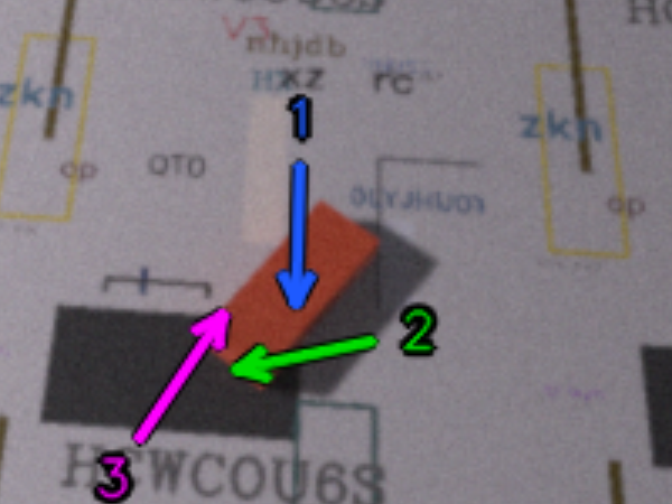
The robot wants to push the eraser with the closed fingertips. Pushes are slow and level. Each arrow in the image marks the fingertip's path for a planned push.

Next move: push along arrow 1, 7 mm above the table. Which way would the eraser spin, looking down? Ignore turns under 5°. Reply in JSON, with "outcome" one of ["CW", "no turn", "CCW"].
{"outcome": "CW"}
